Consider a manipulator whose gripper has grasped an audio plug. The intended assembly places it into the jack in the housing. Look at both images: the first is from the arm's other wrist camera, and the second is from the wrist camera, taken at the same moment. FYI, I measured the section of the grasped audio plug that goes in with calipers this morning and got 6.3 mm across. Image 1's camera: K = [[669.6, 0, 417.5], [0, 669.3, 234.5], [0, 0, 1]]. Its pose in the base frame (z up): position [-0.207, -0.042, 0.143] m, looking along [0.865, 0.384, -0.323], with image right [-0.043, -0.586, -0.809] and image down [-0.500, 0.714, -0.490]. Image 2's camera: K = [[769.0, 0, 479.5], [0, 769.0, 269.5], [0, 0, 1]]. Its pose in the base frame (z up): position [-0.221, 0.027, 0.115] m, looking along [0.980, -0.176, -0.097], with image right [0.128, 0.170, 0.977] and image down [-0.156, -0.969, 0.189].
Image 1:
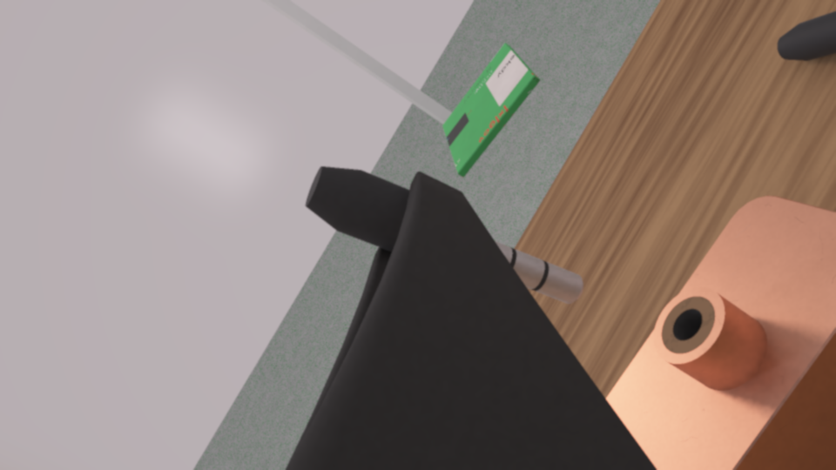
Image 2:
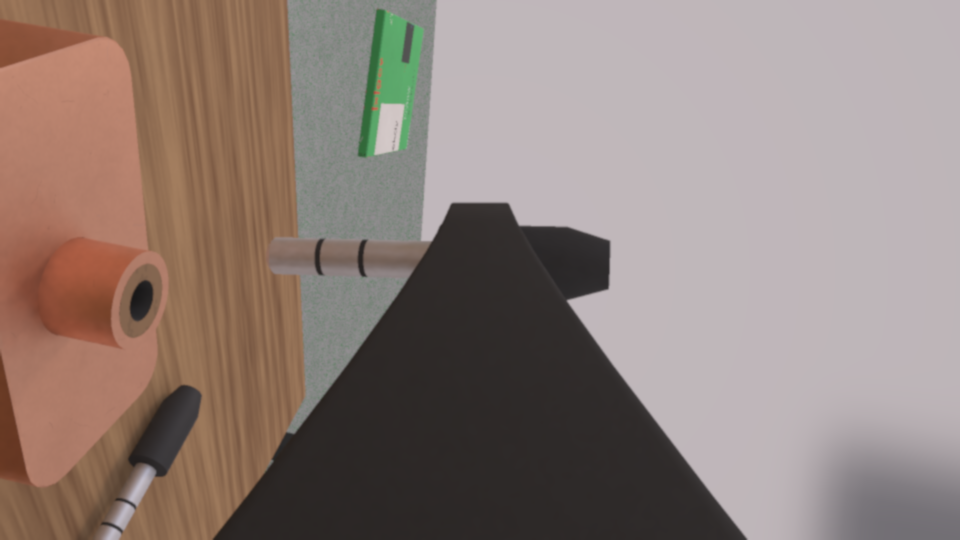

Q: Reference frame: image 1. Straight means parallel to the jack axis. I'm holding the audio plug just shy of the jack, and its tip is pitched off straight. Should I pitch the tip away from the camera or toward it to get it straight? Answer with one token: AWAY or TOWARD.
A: AWAY

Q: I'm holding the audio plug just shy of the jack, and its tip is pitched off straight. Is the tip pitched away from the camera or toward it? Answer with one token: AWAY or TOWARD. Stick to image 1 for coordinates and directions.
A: TOWARD

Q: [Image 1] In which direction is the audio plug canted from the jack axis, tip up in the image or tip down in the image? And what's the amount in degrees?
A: up, 10°

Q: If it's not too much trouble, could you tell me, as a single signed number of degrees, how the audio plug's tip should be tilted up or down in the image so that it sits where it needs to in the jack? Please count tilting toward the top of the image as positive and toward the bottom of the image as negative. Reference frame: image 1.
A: -10°

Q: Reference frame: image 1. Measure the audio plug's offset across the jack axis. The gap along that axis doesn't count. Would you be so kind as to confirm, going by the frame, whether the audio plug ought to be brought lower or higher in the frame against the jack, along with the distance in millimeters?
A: Higher, 6.3 mm

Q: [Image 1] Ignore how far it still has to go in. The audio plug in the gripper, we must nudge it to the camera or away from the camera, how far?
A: To the camera, 11.8 mm.

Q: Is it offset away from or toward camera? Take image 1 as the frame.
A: Away

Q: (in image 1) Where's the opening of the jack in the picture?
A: (687, 324)

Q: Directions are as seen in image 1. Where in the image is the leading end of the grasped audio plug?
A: (576, 290)

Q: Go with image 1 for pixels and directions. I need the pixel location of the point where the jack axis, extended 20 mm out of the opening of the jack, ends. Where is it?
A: (614, 276)

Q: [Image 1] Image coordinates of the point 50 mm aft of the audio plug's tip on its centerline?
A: (352, 201)

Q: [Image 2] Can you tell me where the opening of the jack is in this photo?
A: (141, 300)

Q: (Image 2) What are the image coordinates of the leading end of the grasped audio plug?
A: (271, 255)

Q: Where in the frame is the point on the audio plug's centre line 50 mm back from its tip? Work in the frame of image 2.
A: (561, 263)

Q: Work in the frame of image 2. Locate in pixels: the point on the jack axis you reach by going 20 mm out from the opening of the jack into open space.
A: (256, 324)

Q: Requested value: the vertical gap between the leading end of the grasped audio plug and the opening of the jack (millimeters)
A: 17.6 mm

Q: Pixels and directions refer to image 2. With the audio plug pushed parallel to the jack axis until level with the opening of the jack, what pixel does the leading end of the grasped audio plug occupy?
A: (175, 236)

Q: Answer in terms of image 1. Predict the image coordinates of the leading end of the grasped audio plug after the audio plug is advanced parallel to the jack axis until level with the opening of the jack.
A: (636, 328)

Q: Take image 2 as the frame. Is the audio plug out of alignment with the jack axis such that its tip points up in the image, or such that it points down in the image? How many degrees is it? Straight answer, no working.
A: down, 9°

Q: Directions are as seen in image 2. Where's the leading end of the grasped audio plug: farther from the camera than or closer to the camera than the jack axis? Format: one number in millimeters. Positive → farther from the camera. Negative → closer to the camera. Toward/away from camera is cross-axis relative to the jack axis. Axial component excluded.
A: 6.3

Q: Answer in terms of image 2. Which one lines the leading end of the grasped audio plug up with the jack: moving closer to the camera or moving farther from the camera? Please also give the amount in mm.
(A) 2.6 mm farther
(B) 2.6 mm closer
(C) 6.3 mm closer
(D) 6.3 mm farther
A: C
